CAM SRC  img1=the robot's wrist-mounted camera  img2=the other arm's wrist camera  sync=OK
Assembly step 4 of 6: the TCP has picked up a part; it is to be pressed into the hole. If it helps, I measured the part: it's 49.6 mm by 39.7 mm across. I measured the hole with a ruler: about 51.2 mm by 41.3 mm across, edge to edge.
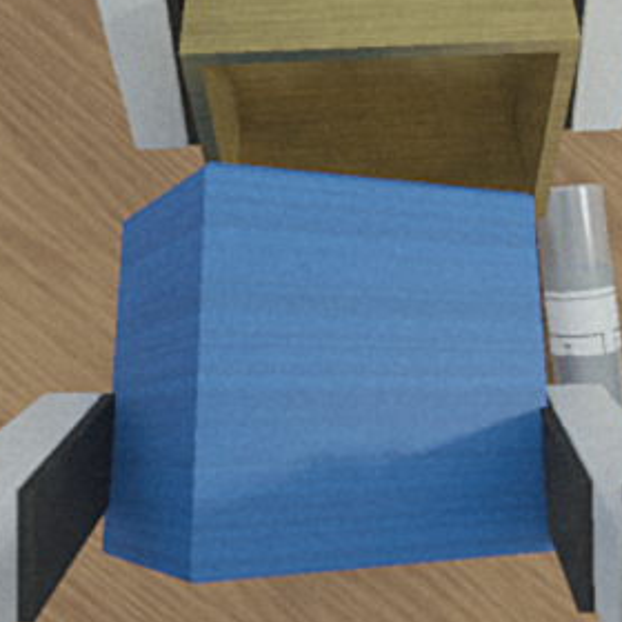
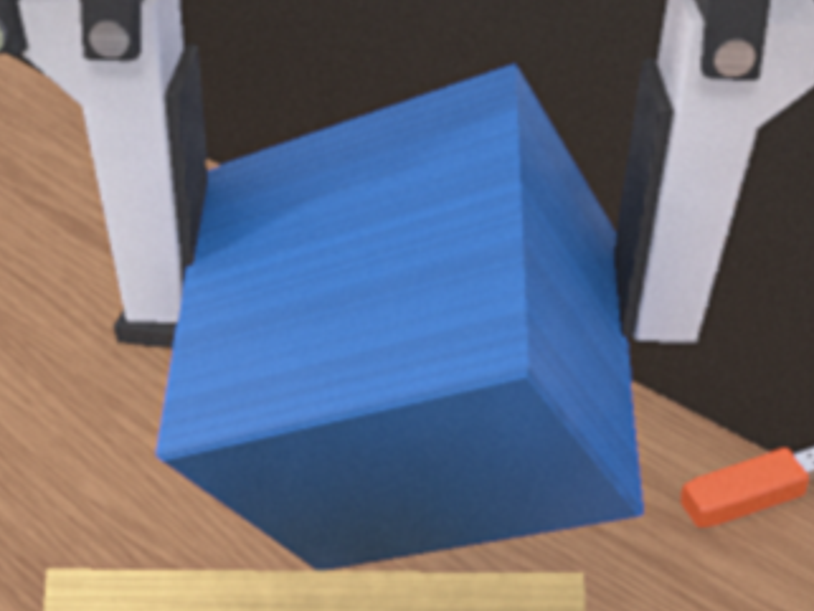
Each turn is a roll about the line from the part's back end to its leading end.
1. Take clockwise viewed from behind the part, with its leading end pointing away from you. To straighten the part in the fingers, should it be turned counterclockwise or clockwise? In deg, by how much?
28° counterclockwise

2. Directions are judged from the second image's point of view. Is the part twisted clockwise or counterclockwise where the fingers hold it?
counterclockwise

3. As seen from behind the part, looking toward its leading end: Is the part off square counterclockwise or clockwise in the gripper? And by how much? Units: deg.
28° clockwise
